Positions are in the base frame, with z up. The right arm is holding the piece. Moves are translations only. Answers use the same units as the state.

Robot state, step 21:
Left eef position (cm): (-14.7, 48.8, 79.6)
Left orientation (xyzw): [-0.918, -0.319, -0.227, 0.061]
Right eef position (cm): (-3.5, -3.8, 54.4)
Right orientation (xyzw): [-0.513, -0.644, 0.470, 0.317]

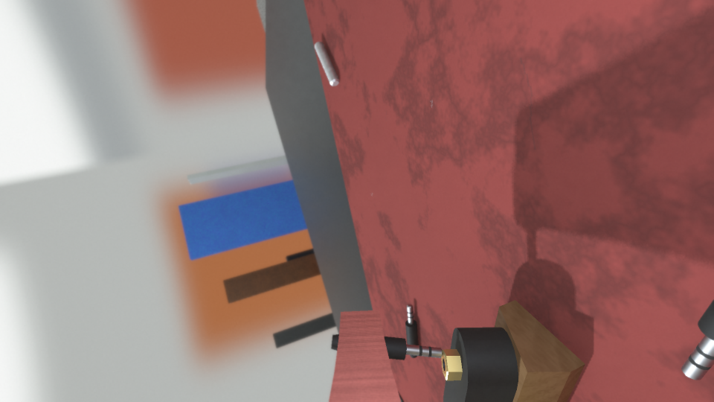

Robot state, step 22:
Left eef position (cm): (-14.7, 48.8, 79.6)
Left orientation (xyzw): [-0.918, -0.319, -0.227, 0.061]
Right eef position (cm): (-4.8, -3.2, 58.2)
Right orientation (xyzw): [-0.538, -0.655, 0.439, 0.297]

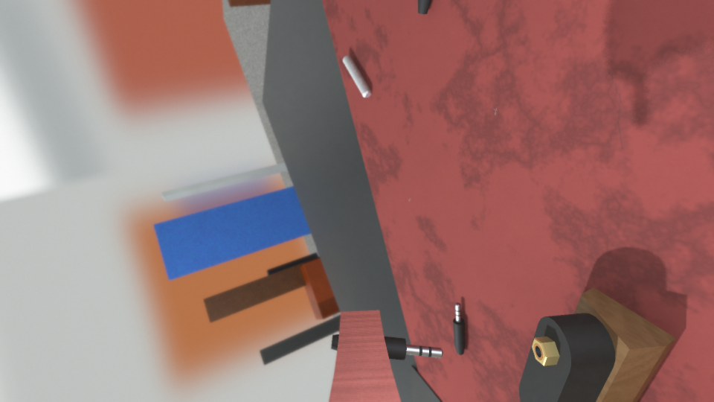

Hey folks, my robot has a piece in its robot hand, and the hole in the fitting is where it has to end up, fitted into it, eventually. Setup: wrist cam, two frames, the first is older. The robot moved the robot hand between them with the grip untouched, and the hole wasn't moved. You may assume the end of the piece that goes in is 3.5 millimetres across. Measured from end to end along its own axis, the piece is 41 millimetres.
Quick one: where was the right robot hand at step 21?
(-3.5, -3.8, 54.4)
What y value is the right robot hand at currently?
-3.2
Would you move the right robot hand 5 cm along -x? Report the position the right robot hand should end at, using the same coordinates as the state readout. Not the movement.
(-9.8, -3.2, 58.2)
